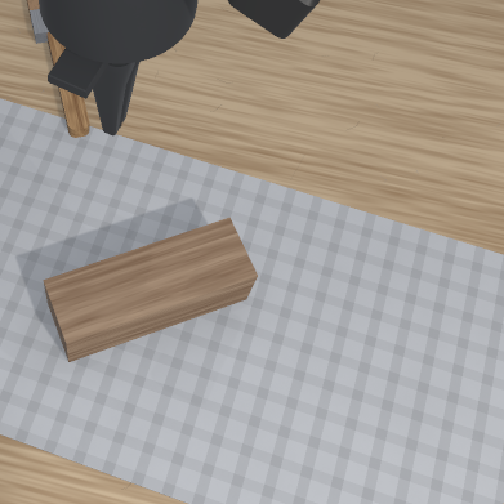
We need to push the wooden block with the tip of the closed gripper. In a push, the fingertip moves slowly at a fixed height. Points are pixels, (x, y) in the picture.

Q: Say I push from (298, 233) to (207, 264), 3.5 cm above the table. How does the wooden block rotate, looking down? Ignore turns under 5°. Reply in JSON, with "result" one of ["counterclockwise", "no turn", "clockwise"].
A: {"result": "no turn"}
